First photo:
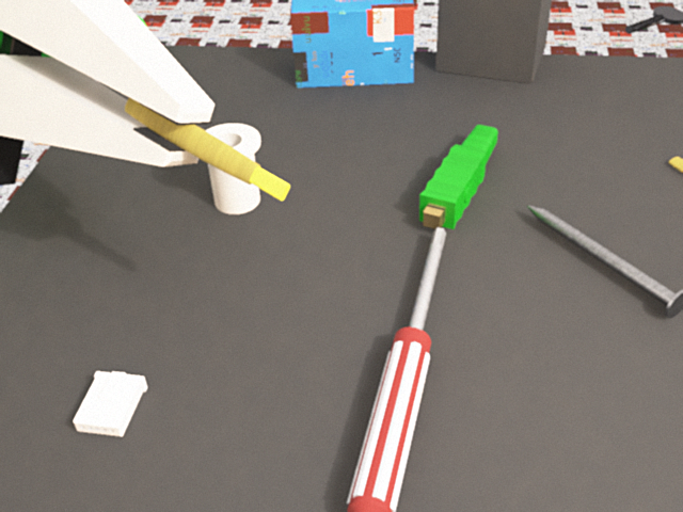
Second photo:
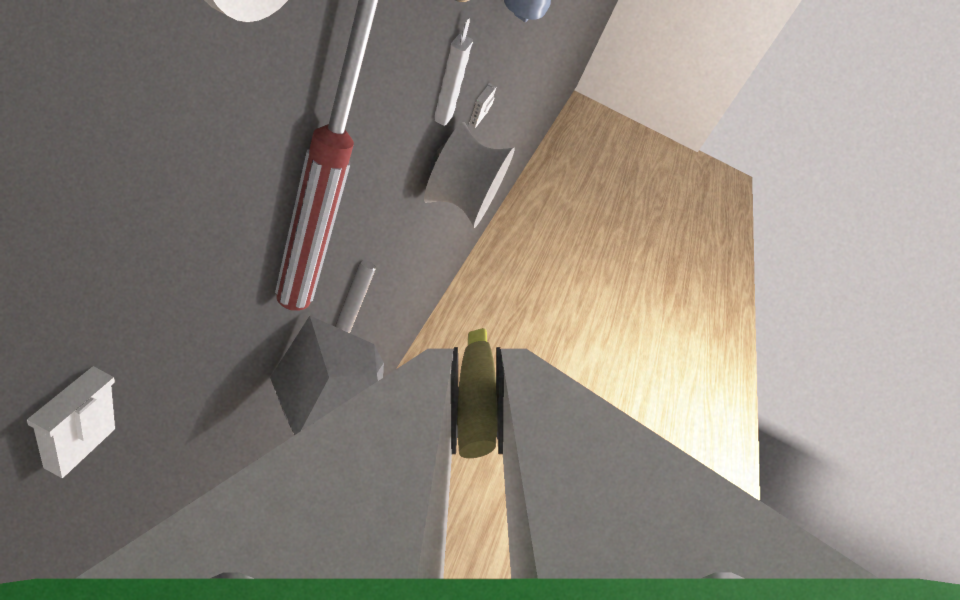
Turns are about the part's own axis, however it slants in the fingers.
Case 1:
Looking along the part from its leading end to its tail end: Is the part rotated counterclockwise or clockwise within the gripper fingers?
Clockwise

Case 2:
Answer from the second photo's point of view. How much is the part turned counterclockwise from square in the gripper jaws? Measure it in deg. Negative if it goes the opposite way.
16

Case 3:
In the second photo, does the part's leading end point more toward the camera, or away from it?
Away

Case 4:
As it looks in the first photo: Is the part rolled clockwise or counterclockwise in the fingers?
Clockwise
